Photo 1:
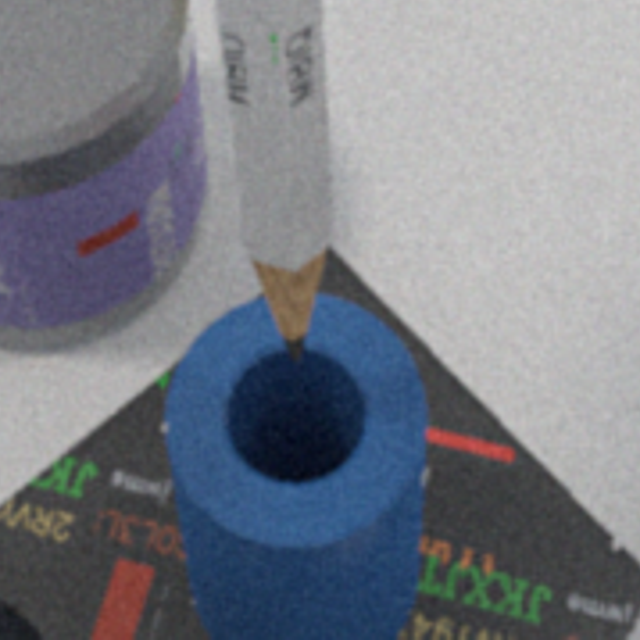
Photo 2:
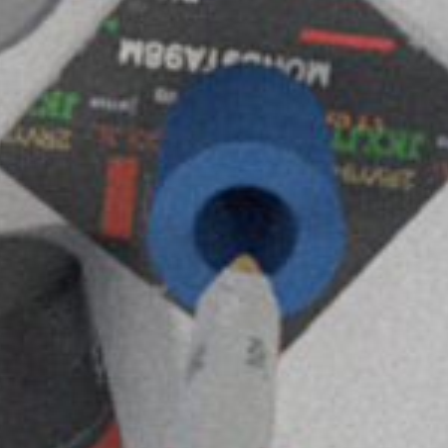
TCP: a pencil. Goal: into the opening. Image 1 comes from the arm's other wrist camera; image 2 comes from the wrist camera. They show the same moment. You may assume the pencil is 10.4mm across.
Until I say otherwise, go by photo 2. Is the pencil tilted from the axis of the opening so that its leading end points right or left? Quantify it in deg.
right, 2 degrees
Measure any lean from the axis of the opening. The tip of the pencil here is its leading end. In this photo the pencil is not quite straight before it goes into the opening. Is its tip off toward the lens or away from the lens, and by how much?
Away from the lens, 6°
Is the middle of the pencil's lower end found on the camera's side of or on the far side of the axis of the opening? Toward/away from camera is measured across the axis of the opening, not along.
camera's side
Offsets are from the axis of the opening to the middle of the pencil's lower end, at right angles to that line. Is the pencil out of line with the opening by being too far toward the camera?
Yes
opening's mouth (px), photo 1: x=296, y=411
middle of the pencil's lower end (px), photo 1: x=295, y=356
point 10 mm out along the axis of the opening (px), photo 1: x=293, y=370
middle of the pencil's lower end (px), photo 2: x=246, y=256
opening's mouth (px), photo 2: x=245, y=235
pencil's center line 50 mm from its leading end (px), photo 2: x=229, y=383
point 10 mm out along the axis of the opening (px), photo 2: x=245, y=261
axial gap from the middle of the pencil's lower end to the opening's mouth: 10.7 mm
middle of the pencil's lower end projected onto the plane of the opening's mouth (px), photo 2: x=245, y=227
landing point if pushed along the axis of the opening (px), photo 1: x=298, y=401
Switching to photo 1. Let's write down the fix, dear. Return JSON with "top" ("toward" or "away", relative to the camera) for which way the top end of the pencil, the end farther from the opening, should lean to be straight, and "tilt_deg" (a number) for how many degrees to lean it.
{"top": "toward", "tilt_deg": 7}
